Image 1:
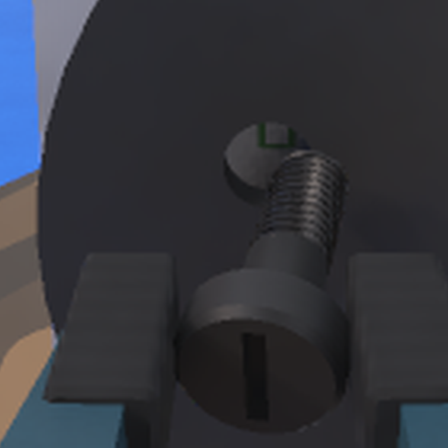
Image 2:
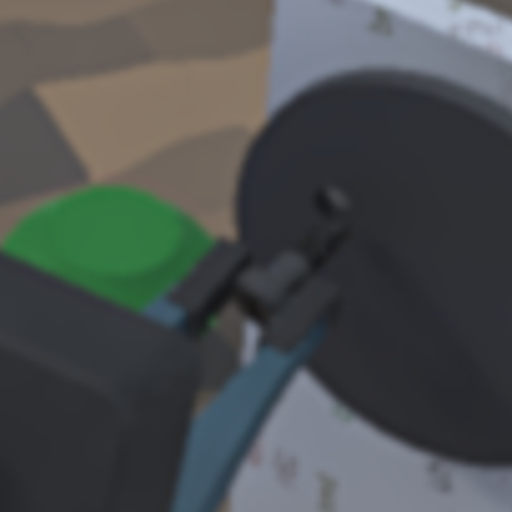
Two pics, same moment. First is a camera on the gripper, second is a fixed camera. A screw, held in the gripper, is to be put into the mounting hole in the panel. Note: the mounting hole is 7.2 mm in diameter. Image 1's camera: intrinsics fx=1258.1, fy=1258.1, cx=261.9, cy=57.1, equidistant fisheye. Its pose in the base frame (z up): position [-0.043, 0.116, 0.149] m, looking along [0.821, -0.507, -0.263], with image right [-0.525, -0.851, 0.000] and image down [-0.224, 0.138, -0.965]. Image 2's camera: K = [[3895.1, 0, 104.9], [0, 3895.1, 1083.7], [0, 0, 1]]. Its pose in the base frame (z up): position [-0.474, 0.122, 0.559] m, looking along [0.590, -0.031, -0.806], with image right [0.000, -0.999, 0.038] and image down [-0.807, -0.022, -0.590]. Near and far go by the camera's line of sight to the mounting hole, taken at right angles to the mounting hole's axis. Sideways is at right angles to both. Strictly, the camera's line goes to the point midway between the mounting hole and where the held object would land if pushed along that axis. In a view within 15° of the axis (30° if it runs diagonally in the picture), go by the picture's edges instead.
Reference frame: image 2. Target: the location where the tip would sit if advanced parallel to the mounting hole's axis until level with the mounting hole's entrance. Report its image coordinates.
[349, 213]

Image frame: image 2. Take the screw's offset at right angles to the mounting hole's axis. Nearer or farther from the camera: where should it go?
farther

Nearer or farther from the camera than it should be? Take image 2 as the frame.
nearer

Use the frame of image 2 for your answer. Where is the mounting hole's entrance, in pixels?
[332, 206]

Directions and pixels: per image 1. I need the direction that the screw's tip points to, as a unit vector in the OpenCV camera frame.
[0.19, -0.50, 0.85]

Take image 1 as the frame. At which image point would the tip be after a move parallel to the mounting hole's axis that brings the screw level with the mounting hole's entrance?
[310, 164]

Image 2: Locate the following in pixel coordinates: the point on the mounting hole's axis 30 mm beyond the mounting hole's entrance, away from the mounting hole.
[243, 307]

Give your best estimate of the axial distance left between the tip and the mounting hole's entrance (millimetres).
3.5

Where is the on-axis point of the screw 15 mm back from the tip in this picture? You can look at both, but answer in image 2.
[280, 283]

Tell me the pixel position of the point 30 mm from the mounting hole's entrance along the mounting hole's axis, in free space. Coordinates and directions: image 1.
[271, 346]

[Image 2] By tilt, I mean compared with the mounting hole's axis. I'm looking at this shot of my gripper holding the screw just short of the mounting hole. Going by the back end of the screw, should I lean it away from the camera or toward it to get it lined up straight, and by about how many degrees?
Toward the camera, 19°

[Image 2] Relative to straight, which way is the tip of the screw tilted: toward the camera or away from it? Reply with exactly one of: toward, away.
toward

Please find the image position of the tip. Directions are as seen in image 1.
[311, 179]

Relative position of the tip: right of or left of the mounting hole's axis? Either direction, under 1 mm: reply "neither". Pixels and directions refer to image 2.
right

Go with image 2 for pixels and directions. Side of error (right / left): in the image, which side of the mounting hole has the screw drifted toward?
Right

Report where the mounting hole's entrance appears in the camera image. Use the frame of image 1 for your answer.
[268, 166]

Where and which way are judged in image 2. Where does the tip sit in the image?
[339, 224]
